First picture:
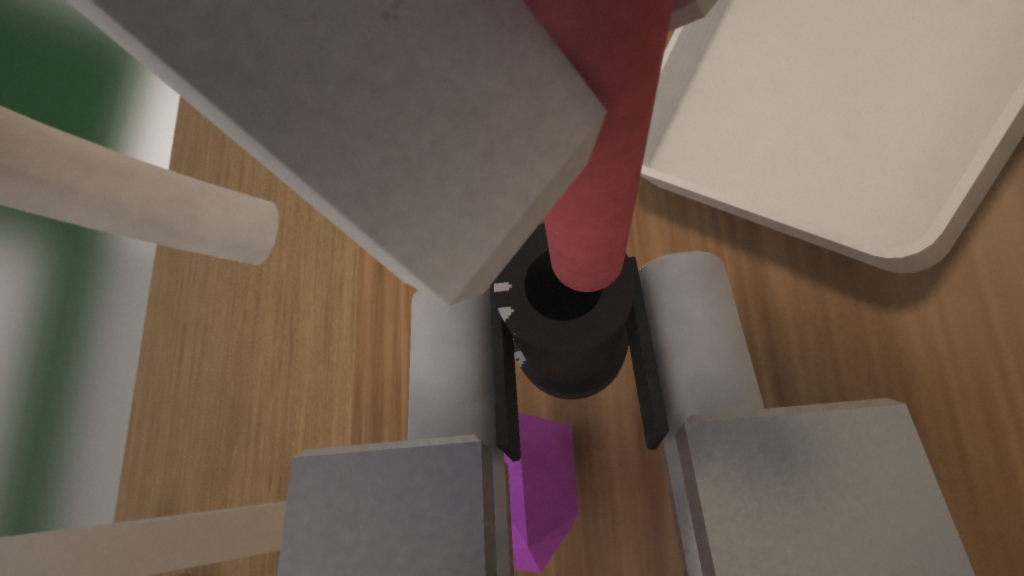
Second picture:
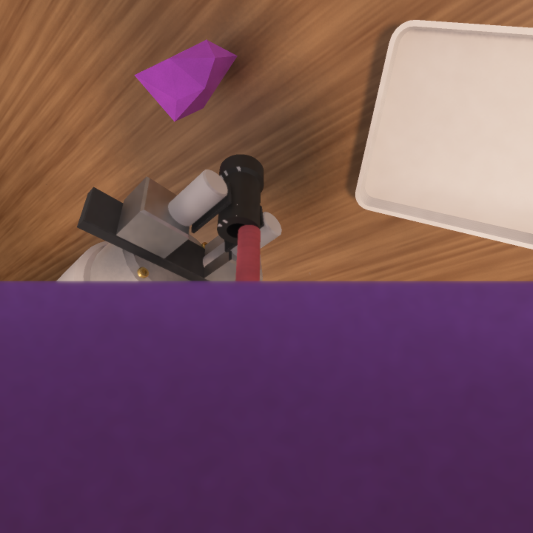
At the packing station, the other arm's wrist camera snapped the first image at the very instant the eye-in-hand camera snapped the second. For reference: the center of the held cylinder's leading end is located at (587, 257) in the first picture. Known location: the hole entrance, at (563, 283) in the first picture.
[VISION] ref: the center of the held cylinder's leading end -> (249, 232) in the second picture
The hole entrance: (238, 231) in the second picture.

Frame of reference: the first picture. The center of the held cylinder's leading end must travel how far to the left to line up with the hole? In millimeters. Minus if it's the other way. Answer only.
3
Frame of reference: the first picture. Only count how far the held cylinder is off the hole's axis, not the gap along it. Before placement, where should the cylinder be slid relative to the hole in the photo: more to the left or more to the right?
It should be slid more to the left.
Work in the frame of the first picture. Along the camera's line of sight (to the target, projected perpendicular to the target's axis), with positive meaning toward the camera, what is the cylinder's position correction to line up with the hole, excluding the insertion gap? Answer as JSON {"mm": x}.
{"mm": 3}
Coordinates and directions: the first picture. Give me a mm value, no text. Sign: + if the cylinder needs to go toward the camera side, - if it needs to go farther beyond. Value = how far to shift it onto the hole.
3
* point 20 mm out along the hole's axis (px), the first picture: (554, 209)
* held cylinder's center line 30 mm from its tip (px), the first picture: (588, 101)
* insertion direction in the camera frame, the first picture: [0.13, 0.32, 0.94]
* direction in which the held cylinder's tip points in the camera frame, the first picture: [0.13, 0.32, 0.94]
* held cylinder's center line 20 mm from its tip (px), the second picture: (248, 272)
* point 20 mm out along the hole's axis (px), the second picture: (236, 271)
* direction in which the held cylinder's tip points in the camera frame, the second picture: [0.00, -0.84, 0.54]
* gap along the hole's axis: 0 mm
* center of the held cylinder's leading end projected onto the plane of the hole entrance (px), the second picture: (249, 231)
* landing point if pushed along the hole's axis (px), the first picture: (587, 258)
